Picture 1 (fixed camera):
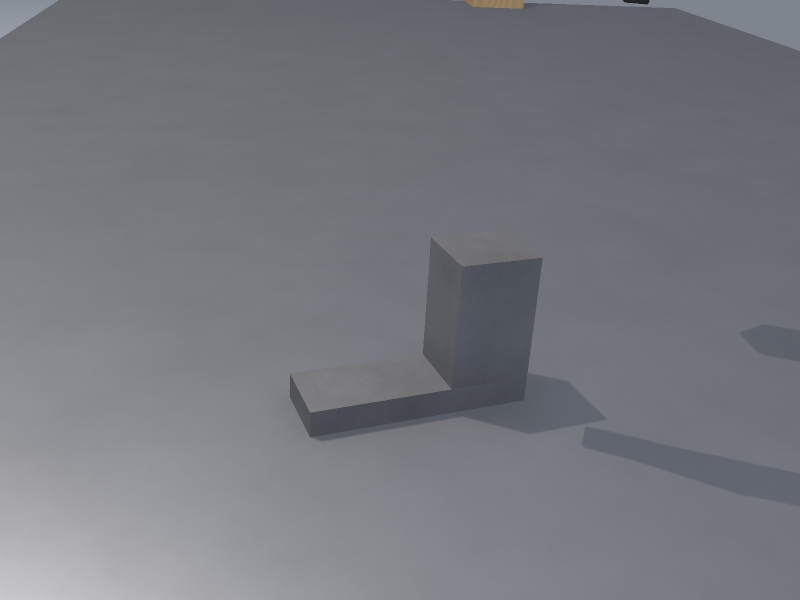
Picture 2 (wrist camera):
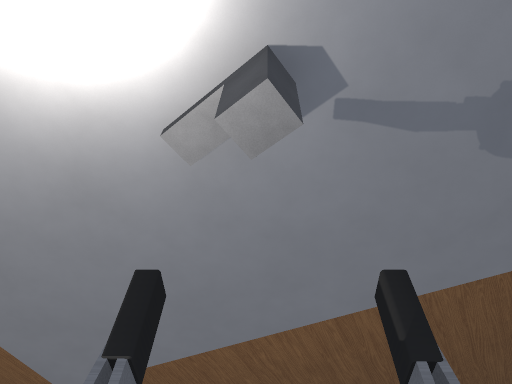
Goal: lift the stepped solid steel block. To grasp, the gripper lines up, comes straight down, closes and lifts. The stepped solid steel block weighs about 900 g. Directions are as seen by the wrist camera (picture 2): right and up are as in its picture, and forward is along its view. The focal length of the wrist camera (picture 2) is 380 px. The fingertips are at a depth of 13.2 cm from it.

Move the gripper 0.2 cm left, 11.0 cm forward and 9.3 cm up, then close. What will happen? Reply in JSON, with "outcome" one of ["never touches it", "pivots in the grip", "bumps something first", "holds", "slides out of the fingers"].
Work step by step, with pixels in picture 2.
Open fingertips: [202, 96] and [318, 94]
Their height above the table: 3.5 cm
Way in: clear.
The fingers overlap it by 3.6 cm from their tips.
Width at the pads: 4.9 cm
Once gripped, the pads press on it head-on.
Weight: about 900 g
Center of mass: [246, 105], 1.3 cm horizontally from the middle of where it's gripped
The pads can hold that.
Answer: {"outcome": "holds"}
